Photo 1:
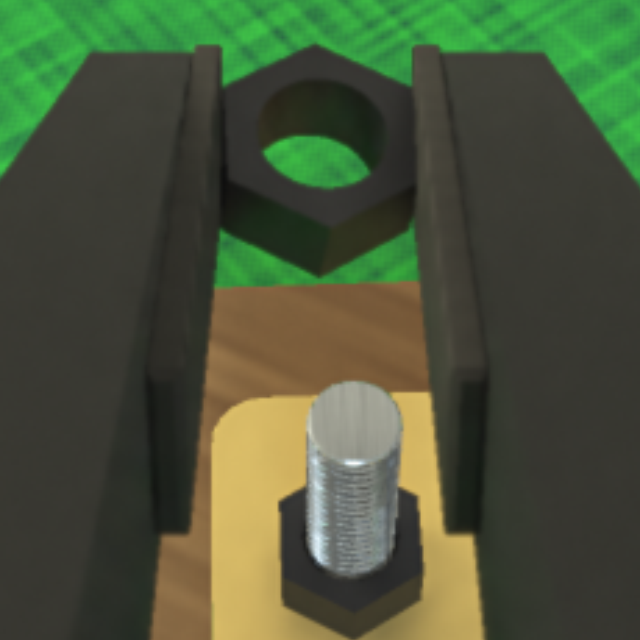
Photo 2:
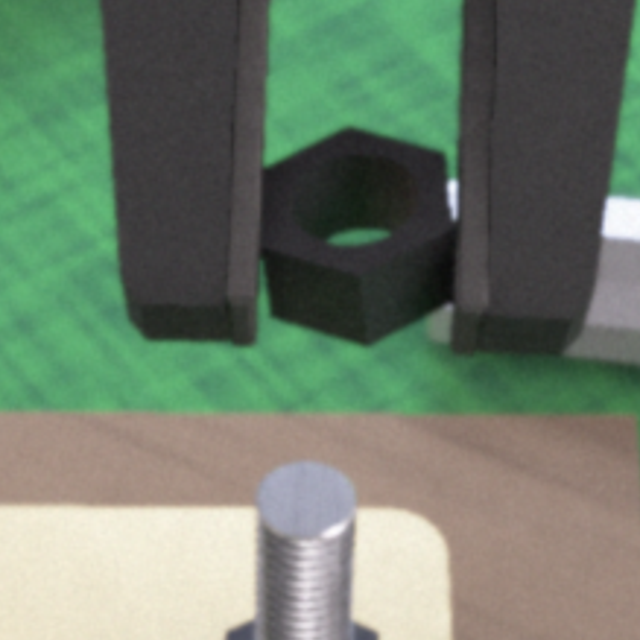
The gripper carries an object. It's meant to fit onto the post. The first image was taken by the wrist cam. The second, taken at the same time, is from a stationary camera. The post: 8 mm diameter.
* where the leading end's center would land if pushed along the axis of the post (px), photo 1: (312, 386)

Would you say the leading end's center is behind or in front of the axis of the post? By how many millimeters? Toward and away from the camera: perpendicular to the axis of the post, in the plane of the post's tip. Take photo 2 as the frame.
in front, 3.2 mm

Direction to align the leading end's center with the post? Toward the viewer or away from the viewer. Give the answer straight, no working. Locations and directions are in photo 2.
away
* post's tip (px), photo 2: (306, 498)
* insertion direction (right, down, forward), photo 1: [0.00, 0.60, 0.80]
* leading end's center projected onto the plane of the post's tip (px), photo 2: (350, 532)
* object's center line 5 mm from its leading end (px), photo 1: (319, 147)
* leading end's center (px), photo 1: (311, 187)

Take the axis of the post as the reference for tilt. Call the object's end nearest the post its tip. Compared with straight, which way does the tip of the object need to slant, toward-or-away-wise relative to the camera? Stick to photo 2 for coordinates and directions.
Away from the camera

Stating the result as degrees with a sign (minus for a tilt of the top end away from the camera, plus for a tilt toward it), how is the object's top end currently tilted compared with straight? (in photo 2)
-3.0°
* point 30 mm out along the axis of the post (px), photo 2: (314, 215)
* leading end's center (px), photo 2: (362, 274)
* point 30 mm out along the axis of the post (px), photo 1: (362, 205)
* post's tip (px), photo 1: (354, 421)
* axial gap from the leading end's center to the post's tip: 27.7 mm
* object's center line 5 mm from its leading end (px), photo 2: (356, 219)
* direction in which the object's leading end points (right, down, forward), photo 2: [0.09, 0.59, 0.80]

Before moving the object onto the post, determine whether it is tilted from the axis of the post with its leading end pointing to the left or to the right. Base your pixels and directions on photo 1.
left

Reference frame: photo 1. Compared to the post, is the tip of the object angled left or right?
Left.
